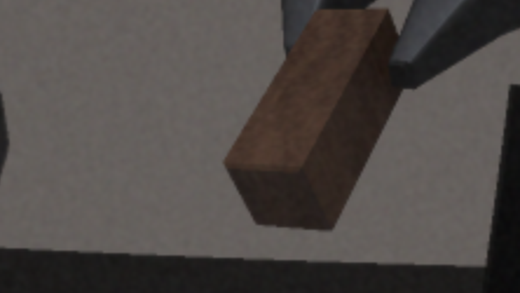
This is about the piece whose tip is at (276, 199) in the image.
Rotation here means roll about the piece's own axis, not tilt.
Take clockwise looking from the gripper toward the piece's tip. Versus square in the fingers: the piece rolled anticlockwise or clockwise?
clockwise

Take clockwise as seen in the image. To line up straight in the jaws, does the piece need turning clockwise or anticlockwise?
clockwise
